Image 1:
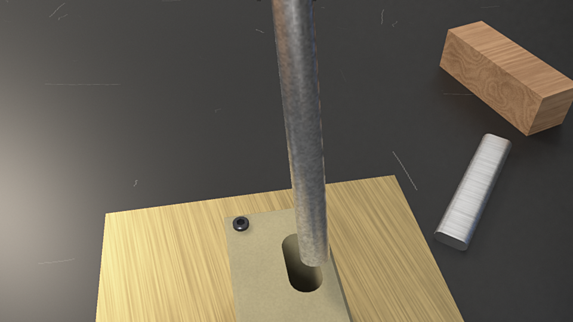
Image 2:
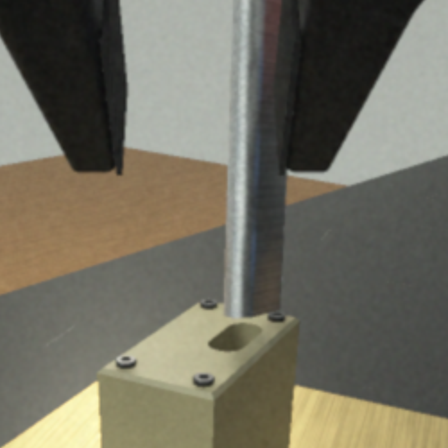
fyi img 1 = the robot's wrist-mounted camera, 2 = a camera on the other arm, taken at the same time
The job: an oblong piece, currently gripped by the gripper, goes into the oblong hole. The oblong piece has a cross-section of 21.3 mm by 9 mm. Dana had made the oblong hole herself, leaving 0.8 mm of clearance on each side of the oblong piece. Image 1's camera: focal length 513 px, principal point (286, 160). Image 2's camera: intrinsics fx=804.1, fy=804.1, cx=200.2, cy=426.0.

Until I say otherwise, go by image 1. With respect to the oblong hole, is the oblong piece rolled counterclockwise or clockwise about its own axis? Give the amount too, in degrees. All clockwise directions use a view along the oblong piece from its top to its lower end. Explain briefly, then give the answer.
Across its lower end, its midline runs from (299, 241) to (328, 239)
Matched to the oblong hole, that would run from (299, 243) to (328, 238)
So it's rolled about 10° clockwise
=> Clockwise, 10°

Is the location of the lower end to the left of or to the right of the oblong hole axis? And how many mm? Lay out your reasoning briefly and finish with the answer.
Lower end at (314, 240), oblong hole at (301, 261)
Gap along the axis ≈ 7.7 mm
Pushed straight in, it lands at (313, 255)
Its miss has a component of 11.2 px right
Scale that way ≈ 3.13 px/mm
Offset = 11.2 / 3.13 = 3.6 mm
=> Right, 3.6 mm

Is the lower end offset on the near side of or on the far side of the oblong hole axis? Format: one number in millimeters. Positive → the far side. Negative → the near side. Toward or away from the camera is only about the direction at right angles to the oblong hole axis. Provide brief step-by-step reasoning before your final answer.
Image 1: lower end at (314, 240), oblong hole at (301, 261)
Image 2: lower end at (252, 311), oblong hole at (235, 336)
Let g be the gap along the axis, d the offset away from image 1's camera, and s the offset to the right in image 1
s ≈ 3.6 mm
In image 1 it looks 6.5 mm out along the axis: 0.58 g + 0.81 d - 0.02 s = 6.5
In image 2 it looks 7.1 mm out along the axis: 0.93 g + 0.3 d - 0.23 s = 7.1
Solving: g = 7.7 mm, d = 2.6 mm
=> 2.6

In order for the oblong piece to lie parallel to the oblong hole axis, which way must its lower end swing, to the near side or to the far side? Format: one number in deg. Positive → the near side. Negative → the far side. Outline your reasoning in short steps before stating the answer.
Lower end at (314, 240)
50 mm back along its center line: (301, 100)
If it were straight, that would be at (321, 114)
The difference has a component of 15.3 px to the far side
At about 2.45 px/mm, that's 15.3 / 2.45 = 6.2 mm
Its top leans asin(6.2 / 50) = 7° that way, so its lower end points to the near side
=> -7

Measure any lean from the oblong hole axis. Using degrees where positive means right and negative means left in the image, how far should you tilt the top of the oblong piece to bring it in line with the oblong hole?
6°

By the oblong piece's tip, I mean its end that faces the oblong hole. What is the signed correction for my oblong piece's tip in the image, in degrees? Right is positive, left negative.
-6°
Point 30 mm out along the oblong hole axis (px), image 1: (303, 197)
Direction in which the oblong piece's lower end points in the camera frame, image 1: [0.09, 0.81, 0.58]
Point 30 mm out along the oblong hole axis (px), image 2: (240, 231)
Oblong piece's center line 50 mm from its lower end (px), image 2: (260, 119)
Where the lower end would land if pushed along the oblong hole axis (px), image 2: (251, 337)

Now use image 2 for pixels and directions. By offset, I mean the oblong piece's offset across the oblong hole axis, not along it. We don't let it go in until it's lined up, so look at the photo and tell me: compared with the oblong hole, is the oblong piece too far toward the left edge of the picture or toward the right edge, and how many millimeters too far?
Toward the right edge, 4.4 mm
